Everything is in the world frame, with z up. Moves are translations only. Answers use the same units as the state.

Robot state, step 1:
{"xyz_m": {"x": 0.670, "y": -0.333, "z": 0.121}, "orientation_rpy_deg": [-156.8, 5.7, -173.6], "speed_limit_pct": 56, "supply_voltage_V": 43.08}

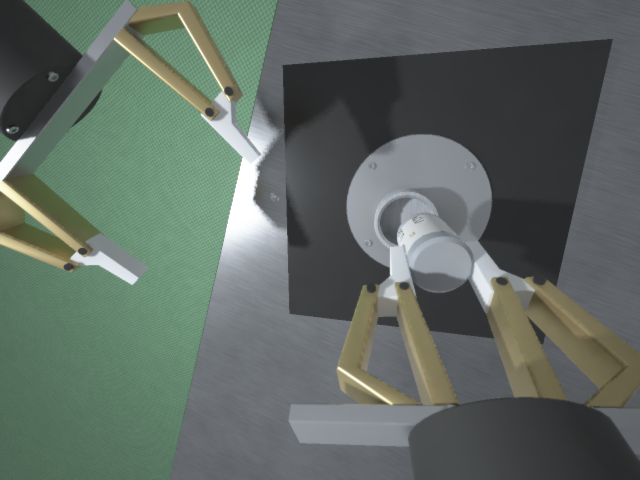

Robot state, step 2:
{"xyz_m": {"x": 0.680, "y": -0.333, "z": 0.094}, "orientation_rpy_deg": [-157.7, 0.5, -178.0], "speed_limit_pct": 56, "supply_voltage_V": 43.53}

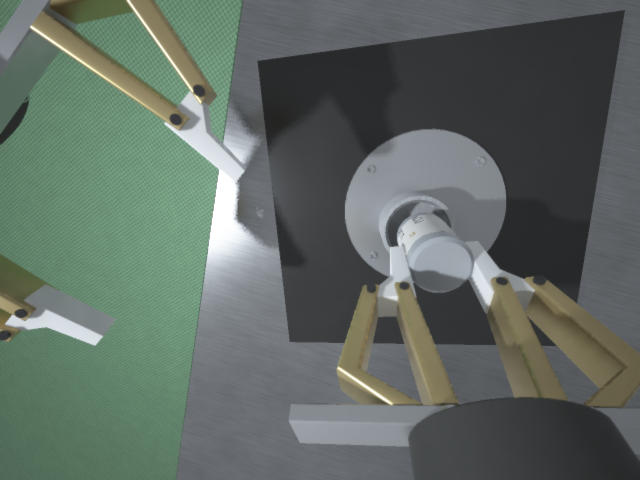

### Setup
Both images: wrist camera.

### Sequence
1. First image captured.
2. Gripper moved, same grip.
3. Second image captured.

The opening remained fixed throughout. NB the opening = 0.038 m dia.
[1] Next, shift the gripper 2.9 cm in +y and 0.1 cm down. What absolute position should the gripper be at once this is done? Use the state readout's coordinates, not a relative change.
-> {"x": 0.680, "y": -0.304, "z": 0.093}
